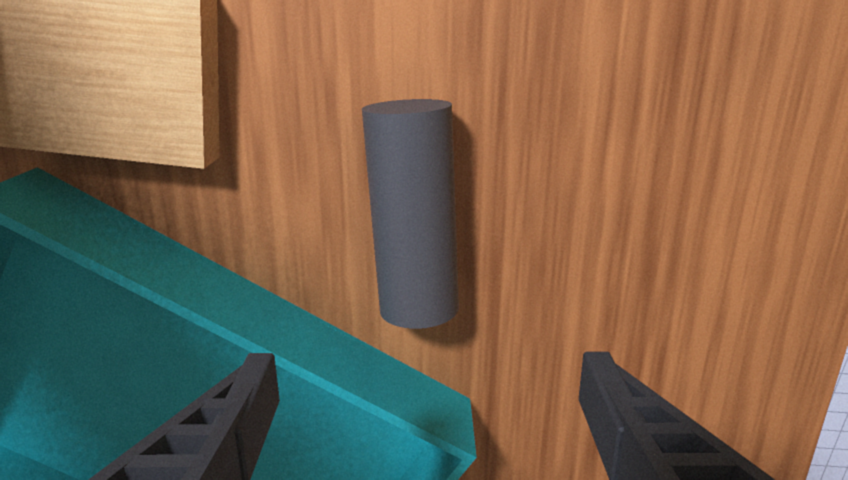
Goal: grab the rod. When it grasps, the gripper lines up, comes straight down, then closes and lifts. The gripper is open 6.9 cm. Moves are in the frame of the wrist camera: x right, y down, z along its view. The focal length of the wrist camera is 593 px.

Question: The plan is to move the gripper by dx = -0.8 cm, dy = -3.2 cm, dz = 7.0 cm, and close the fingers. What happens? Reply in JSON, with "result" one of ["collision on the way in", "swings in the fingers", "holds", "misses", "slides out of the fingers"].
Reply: {"result": "misses"}

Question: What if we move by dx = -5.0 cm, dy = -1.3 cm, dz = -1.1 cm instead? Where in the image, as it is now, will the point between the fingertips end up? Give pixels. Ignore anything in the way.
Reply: (191, 326)

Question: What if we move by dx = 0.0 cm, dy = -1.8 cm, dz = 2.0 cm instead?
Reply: (428, 291)

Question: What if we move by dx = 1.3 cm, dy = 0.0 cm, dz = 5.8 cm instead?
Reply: (466, 335)

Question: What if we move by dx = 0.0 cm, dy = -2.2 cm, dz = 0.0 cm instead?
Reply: (428, 280)
